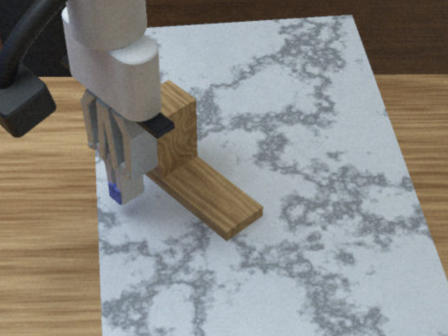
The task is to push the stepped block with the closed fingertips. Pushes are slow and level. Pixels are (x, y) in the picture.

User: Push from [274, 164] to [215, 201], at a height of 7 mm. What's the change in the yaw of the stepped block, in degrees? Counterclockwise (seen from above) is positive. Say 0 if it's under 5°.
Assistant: -30
